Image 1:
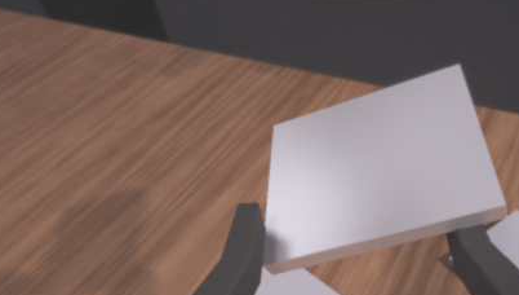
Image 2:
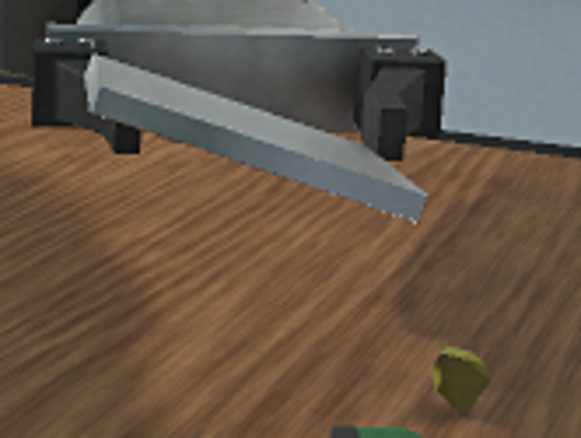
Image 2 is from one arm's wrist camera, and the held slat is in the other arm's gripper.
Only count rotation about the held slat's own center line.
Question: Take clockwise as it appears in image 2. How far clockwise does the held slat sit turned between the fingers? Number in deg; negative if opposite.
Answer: 17
